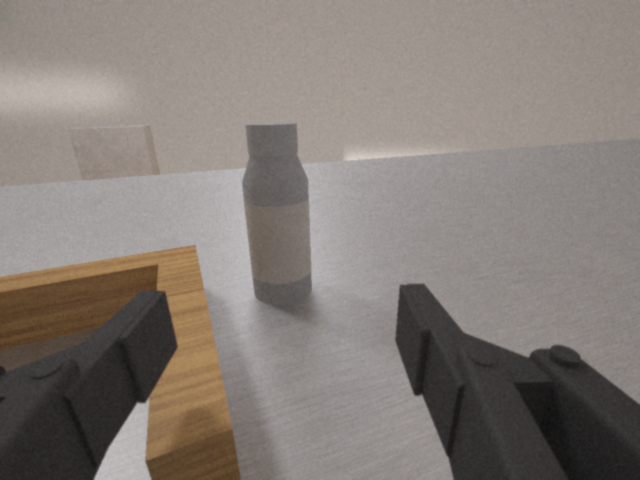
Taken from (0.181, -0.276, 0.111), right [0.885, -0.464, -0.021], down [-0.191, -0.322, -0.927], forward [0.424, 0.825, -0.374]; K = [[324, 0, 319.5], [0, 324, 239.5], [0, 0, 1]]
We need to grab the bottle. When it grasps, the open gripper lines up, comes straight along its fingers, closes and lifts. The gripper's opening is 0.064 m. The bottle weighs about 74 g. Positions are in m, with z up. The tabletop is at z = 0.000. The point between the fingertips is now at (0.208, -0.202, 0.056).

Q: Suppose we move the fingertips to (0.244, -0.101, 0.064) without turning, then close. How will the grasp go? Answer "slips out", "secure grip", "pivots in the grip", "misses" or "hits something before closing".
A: secure grip

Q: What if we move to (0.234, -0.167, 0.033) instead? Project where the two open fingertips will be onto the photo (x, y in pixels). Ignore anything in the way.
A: (240, 303) and (386, 299)

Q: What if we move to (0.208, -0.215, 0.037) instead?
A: (189, 400) and (421, 393)

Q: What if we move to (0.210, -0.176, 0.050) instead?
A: (176, 293) and (352, 288)

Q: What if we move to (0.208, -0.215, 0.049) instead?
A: (182, 366) and (427, 359)
